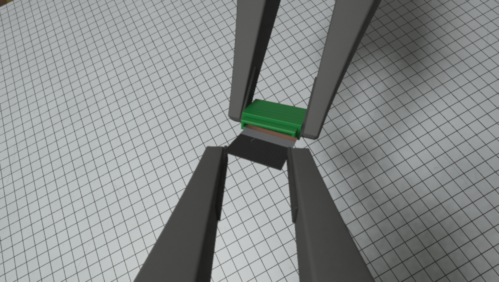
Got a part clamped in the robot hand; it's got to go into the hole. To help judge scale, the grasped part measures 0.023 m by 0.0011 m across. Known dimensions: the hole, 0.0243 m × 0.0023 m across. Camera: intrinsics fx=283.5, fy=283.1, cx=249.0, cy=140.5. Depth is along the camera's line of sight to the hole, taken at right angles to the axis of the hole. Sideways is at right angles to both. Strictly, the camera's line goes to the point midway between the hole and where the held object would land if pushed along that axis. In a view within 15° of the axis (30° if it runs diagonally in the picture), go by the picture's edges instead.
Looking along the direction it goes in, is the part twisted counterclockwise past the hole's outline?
No.
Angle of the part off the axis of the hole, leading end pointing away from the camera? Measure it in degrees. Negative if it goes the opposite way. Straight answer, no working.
5
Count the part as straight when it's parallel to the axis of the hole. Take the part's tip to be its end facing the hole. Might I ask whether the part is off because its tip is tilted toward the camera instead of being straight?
No
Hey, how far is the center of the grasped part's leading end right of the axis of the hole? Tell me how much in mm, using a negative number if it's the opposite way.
2.4
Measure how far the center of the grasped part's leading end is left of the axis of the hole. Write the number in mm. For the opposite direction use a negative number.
-2.4
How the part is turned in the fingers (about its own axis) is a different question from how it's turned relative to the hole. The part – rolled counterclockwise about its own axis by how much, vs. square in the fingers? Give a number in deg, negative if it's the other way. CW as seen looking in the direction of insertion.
-8
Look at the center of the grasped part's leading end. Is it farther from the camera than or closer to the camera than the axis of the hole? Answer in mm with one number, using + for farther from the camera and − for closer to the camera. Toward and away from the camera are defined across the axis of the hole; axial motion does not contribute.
-5.0
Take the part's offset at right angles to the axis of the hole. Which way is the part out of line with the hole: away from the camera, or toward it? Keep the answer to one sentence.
It is out of line toward the camera.
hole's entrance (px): x=266, y=130
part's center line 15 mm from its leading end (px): x=261, y=146
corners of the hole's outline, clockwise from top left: x=243, y=123, x=291, y=134, x=291, y=138, x=243, y=127
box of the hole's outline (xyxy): [243, 123, 291, 138]
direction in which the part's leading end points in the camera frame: [0.35, -0.42, 0.84]
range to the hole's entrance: 13.6 cm
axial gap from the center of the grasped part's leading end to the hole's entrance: 5.7 mm
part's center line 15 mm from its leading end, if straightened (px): x=260, y=149
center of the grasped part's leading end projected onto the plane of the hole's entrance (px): x=276, y=126
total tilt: 5 degrees
